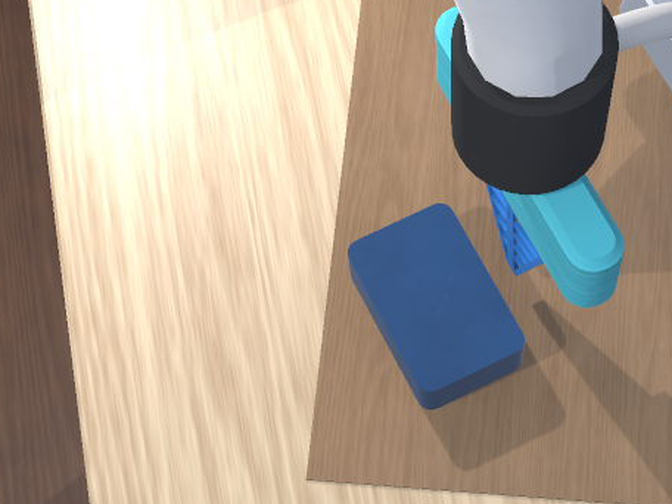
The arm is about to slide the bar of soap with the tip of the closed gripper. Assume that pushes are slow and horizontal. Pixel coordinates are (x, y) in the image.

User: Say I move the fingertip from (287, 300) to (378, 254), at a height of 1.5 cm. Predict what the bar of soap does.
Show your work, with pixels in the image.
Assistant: In the image, it goes mostly right.
The center of mass is at (435, 305).
The push's line passes above the center of mass.
Pushing right, above the center of mass, turns it clockwise.
Answer: It slides, and turns clockwise by about 15° (seen from above).
